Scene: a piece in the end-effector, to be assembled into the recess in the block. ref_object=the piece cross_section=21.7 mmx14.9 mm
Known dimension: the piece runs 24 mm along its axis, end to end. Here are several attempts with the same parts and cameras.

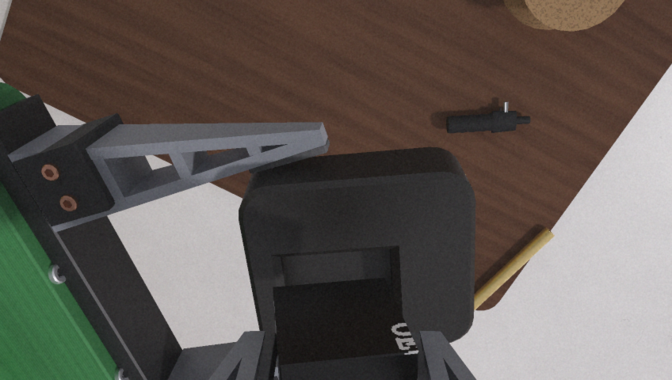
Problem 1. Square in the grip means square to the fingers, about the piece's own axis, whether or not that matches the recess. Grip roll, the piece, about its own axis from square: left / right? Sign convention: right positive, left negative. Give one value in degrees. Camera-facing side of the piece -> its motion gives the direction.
0
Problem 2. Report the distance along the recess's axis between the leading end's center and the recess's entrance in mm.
18 mm

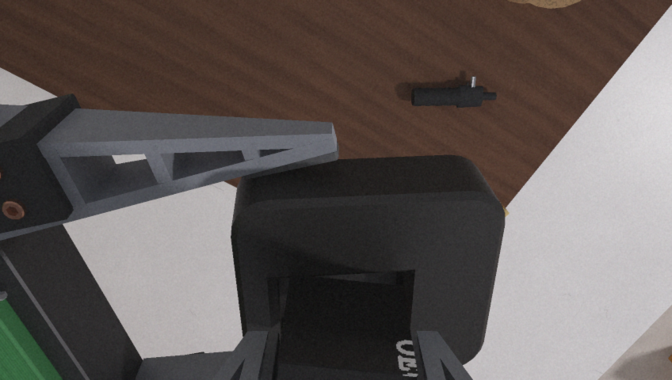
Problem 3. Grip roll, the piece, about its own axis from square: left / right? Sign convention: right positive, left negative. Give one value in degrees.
7
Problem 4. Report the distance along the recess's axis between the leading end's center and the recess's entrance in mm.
2 mm

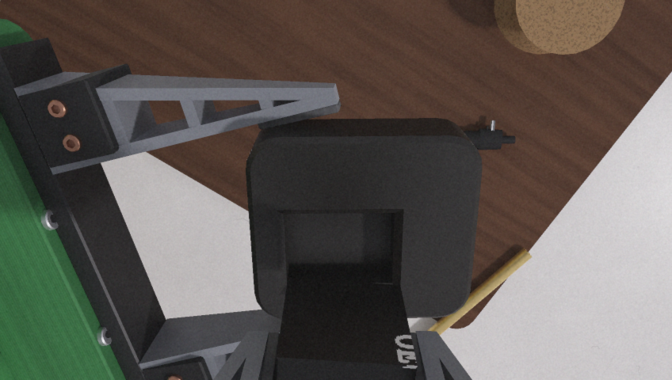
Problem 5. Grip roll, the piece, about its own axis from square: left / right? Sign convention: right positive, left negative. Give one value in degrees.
5
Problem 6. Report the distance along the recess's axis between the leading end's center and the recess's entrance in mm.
20 mm

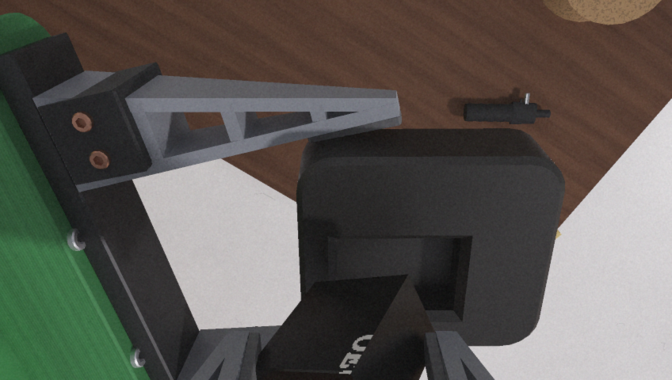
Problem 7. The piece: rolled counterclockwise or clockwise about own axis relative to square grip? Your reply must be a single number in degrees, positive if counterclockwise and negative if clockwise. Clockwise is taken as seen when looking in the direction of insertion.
27
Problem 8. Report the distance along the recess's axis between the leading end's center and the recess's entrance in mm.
8 mm

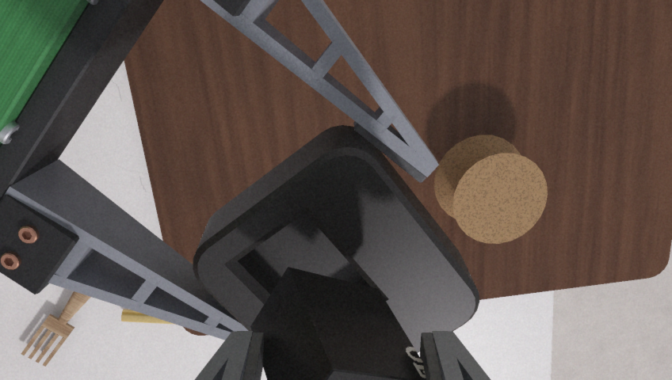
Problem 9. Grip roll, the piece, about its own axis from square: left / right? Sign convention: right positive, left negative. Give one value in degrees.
33
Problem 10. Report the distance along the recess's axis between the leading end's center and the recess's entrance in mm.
10 mm

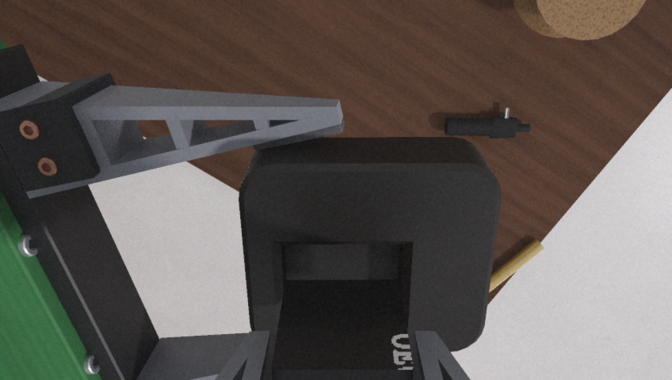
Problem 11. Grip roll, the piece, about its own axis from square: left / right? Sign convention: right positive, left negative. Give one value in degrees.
0
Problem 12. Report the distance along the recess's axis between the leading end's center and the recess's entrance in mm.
8 mm

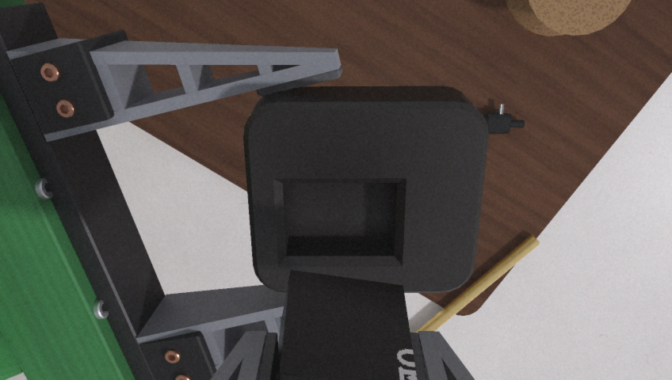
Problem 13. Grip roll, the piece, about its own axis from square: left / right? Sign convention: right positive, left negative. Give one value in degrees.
11
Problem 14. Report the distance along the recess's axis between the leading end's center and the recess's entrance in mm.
20 mm

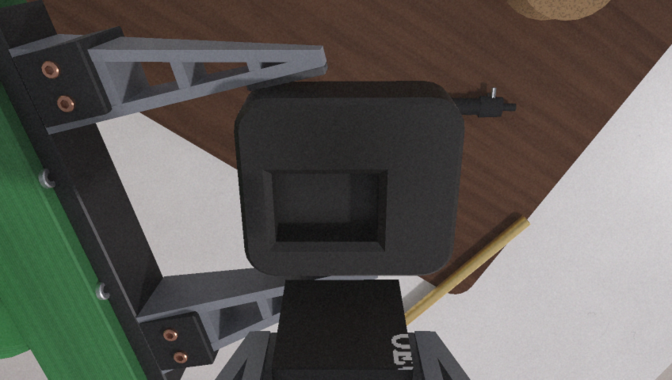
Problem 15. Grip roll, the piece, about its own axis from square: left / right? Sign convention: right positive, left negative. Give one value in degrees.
0
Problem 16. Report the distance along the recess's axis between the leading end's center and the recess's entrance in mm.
28 mm
